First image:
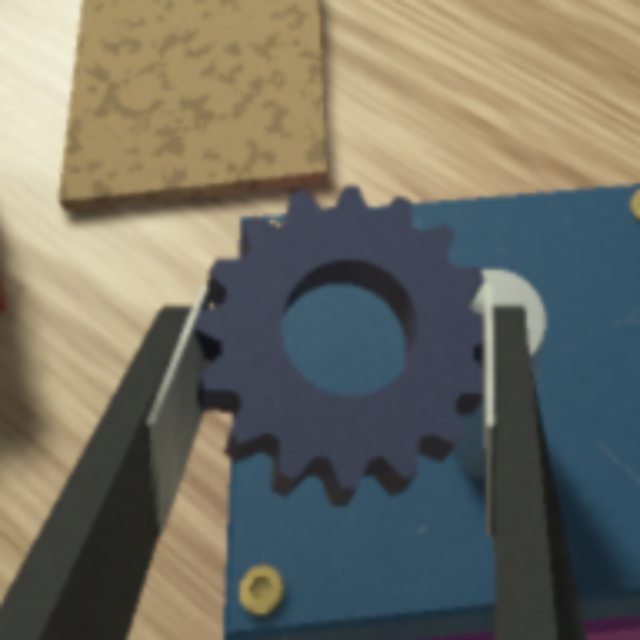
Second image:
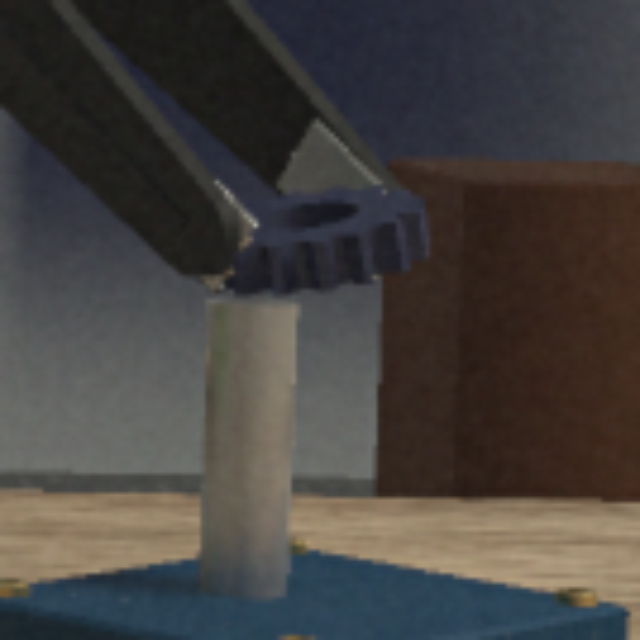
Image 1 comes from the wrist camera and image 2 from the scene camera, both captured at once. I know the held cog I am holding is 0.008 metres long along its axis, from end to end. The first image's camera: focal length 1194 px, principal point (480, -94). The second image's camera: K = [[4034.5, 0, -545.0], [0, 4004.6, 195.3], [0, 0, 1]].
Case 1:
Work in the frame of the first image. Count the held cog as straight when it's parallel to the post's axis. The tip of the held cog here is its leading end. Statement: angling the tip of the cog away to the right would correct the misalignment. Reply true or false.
true

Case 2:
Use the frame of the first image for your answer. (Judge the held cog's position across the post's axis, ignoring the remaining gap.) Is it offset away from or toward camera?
Toward

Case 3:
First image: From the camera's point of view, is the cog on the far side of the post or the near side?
The near side

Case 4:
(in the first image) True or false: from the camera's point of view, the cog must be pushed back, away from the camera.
True

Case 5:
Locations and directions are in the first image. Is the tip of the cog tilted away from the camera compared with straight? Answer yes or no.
yes

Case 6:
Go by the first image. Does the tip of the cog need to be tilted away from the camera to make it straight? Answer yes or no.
no

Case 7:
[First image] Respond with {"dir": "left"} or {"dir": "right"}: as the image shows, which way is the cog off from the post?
{"dir": "left"}

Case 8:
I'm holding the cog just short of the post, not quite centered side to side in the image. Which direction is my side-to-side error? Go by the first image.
Leftward.

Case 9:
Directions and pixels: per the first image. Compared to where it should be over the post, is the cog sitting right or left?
left
